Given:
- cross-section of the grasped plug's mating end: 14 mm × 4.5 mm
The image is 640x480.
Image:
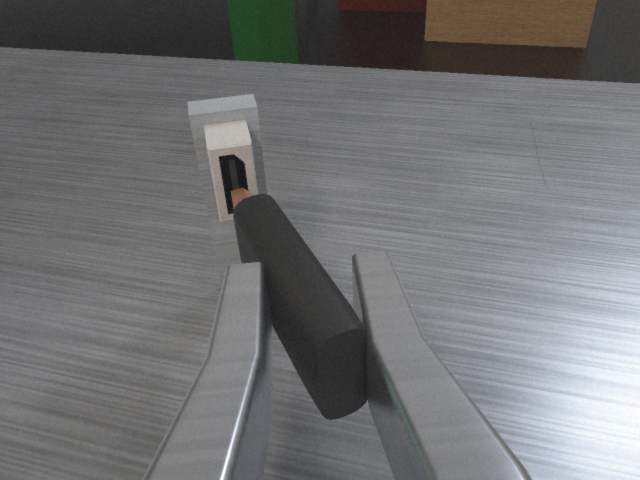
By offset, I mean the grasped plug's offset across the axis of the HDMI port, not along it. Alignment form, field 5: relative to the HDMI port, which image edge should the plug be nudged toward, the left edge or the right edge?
Left edge

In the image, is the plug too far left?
No

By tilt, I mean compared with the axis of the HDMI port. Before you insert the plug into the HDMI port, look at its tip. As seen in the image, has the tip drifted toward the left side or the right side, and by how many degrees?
The left side, 12 degrees

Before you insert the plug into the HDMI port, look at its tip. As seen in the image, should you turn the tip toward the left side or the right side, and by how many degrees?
The right side, 12 degrees

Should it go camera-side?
Yes.

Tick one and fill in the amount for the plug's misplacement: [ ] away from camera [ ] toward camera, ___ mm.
Away from camera, 5.8 mm

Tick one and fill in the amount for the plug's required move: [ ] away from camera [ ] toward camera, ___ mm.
Toward camera, 5.8 mm
